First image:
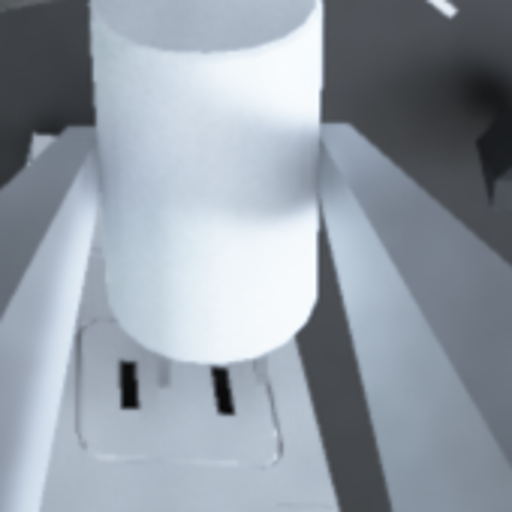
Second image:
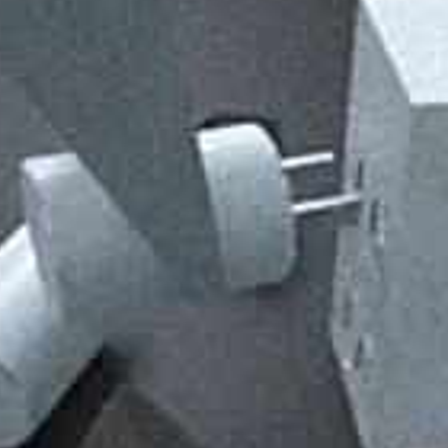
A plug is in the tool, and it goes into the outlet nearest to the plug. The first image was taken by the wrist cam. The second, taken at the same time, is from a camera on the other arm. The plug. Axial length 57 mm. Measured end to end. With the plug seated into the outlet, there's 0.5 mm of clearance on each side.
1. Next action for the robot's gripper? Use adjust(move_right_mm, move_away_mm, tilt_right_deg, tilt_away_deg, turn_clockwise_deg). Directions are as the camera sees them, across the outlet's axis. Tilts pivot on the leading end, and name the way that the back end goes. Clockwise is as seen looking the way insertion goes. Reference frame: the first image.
adjust(-3.9, -2.4, 12, 4, -5)
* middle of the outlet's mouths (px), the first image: [176, 387]
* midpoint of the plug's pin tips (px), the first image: [212, 367]
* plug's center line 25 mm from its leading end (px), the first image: [209, 212]
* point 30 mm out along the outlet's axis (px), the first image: [222, 201]
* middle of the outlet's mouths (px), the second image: [366, 196]
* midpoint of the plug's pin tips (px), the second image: [346, 188]
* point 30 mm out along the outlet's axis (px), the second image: [202, 204]
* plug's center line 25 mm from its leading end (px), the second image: [219, 212]
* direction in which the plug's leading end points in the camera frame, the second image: [0.90, -0.24, 0.37]
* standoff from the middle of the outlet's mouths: 2.7 mm
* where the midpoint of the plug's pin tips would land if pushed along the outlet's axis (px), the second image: [360, 187]
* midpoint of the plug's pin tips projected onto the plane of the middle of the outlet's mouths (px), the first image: [208, 382]
